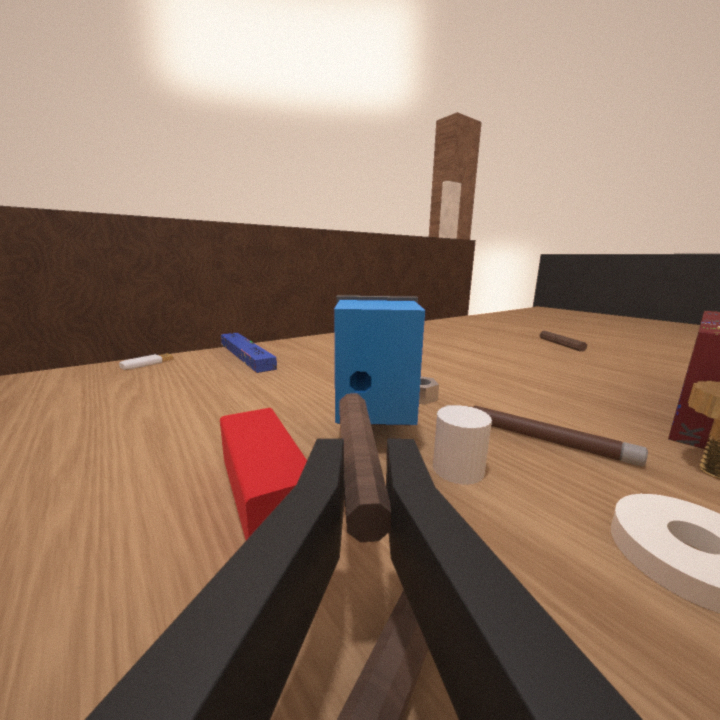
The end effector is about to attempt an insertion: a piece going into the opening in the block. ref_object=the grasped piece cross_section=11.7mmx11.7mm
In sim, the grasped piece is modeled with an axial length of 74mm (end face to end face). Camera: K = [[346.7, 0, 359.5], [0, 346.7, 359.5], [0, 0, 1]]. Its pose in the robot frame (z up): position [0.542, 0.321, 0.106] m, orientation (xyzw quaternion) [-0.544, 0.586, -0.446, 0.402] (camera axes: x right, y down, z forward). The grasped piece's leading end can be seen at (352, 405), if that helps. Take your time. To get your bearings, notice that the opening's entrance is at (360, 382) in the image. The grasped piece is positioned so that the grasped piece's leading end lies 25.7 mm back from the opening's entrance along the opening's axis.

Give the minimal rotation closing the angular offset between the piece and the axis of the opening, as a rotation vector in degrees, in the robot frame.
[0, 0, -6]
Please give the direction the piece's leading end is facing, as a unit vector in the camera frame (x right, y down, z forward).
[-0.08, -0.28, 0.96]
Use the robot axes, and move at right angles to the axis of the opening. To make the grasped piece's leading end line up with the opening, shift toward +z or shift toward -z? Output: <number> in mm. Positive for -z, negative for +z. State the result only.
-2.2
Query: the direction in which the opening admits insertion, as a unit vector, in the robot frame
[0.99, -0.10, 0.00]
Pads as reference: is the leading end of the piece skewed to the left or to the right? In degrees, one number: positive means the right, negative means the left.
-6
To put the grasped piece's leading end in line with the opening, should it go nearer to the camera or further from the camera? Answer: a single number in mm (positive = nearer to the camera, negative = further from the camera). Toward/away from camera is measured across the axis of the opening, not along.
2.4
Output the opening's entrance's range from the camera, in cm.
18.3 cm
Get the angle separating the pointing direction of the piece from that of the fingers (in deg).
6°
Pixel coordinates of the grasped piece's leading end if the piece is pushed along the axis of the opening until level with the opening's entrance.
(354, 385)
